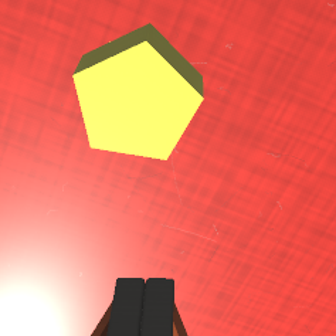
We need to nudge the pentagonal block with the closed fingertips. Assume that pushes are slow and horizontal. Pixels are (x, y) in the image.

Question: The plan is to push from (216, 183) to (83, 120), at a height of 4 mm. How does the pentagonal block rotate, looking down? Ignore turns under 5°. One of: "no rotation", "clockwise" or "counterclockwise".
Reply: clockwise
